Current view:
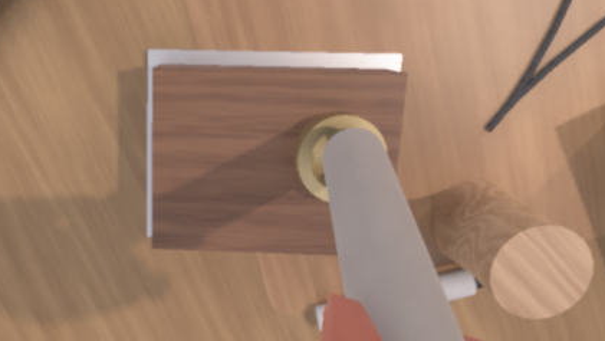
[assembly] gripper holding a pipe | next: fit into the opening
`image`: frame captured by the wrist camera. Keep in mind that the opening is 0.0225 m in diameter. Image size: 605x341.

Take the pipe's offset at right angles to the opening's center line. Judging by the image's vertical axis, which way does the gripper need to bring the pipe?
Down
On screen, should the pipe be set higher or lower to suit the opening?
lower
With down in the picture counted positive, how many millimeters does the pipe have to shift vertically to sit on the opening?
3.4 mm
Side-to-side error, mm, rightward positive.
1.2 mm
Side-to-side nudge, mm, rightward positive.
-1.2 mm
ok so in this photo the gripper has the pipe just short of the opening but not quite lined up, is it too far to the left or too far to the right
too far to the right
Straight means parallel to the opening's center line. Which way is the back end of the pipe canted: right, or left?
It's canted left.
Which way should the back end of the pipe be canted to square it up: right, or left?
It should be canted right.
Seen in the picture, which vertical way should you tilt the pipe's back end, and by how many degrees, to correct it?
Up, 10°
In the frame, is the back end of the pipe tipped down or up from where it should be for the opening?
down
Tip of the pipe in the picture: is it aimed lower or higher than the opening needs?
higher
